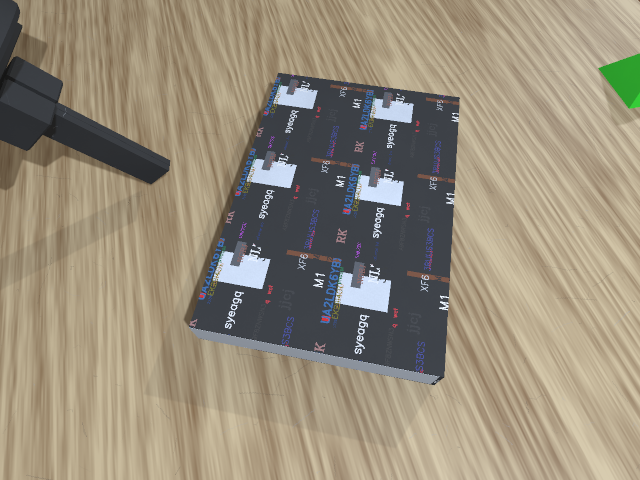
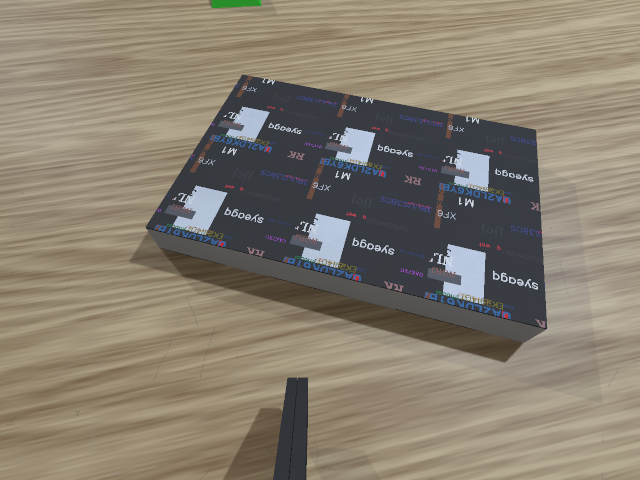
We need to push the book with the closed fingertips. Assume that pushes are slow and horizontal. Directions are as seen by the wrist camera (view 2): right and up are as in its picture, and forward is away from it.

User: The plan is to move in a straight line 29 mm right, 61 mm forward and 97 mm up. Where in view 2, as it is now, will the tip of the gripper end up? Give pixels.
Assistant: (356, 179)

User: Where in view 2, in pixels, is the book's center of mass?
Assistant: (358, 185)

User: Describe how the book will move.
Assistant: It slides along with almost no turn.
